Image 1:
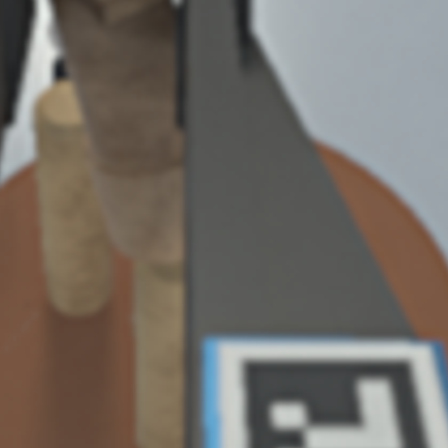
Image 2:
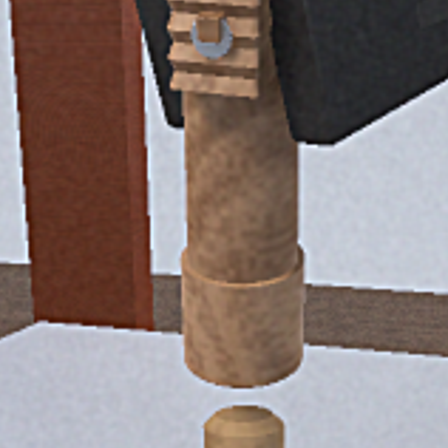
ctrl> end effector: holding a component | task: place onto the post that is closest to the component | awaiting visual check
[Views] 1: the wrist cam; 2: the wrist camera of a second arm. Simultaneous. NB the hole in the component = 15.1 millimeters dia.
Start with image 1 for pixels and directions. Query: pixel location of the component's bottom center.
(170, 216)

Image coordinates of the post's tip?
(177, 257)

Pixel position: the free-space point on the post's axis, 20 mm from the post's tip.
(180, 185)

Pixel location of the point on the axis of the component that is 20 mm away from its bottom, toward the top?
(145, 122)

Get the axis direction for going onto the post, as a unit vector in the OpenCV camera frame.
[-0.05, 0.73, 0.68]

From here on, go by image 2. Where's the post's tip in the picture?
(243, 413)

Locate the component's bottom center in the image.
(243, 357)

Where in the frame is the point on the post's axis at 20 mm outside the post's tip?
(241, 296)

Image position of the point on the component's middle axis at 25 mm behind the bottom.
(242, 217)

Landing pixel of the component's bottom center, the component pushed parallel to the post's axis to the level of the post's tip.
(244, 416)

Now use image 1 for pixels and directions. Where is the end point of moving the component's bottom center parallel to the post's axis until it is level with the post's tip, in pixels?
(169, 252)

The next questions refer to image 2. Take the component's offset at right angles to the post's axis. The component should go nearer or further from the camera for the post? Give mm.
Further, 2 mm.

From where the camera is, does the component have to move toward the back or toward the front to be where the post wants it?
back

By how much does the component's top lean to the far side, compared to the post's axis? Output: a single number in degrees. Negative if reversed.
-15.9

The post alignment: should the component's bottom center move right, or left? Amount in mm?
0 mm
